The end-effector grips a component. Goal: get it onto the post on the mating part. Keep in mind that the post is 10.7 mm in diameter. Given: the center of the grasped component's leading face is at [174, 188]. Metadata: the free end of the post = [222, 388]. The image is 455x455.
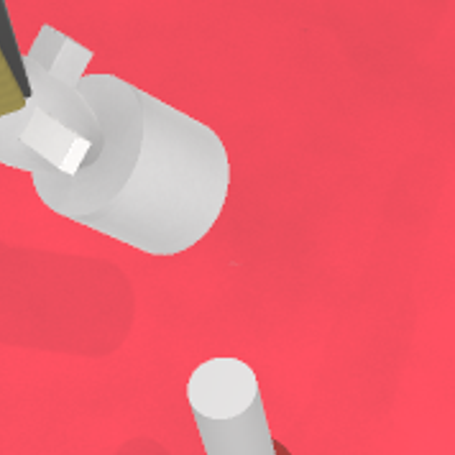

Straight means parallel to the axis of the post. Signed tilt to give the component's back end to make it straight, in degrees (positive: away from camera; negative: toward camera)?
+5°
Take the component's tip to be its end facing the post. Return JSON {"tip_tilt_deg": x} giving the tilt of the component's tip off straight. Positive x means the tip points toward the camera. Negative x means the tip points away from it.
{"tip_tilt_deg": -5}
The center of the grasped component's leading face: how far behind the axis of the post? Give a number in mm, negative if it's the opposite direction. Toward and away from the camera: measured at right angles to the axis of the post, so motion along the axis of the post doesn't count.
33.4
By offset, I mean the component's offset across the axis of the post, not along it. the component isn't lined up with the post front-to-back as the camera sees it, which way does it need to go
forward, toward the camera
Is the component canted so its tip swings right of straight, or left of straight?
Right
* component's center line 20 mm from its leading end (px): [90, 147]
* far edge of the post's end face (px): [213, 358]
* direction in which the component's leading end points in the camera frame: [0.54, 0.12, 0.83]
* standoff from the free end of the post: 5.4 mm
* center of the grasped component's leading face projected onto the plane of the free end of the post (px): [179, 207]
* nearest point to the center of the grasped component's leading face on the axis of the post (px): [217, 370]
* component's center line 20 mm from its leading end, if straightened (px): [151, 109]
